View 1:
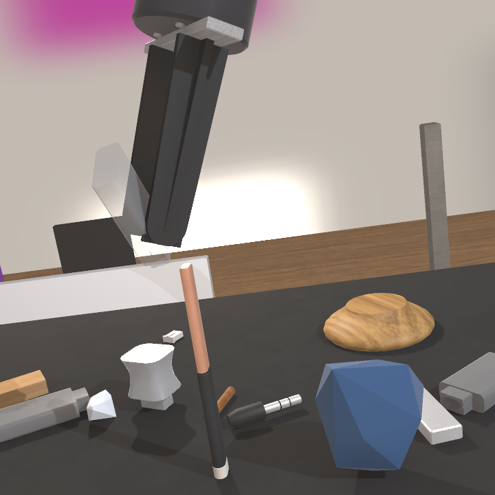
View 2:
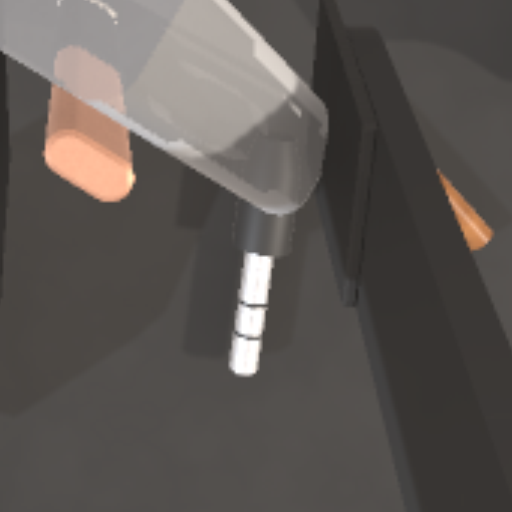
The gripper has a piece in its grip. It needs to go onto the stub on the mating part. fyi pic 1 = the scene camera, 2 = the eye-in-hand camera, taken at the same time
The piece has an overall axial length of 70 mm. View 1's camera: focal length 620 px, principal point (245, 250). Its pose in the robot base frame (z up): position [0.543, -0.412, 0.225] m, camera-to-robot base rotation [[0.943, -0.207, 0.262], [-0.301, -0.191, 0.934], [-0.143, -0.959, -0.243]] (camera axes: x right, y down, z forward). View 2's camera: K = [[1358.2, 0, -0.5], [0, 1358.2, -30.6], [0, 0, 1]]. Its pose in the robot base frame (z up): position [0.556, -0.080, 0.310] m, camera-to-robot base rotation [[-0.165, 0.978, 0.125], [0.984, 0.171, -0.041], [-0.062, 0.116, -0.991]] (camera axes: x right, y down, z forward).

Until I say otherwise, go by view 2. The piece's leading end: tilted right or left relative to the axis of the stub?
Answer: Right
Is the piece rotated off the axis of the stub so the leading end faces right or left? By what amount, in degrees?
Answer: Right, 21°
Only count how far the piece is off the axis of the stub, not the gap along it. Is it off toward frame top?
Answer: Yes
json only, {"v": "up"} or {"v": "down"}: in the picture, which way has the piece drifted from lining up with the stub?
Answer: {"v": "up"}
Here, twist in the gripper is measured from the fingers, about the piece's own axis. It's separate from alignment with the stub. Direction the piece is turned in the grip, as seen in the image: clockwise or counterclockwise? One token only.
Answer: clockwise
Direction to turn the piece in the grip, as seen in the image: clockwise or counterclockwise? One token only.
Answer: counterclockwise
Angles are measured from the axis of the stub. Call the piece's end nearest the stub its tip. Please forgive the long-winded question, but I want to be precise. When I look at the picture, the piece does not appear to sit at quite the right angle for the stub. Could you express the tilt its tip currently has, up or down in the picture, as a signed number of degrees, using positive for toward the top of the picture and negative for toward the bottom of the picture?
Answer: -23°
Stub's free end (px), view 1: (185, 265)
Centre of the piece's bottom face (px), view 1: (161, 255)
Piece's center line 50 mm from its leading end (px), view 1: (123, 193)
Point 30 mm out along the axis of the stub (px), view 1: (176, 214)
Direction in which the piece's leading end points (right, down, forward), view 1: [0.31, 0.66, 0.68]
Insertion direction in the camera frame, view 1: [0.14, 0.96, 0.24]
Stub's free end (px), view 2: (88, 167)
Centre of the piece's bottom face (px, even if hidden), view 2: (217, 118)
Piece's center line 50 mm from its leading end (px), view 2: (74, 9)
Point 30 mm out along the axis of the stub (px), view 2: (89, 238)
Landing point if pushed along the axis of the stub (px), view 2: (213, 108)
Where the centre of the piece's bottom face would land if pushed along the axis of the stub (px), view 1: (163, 264)
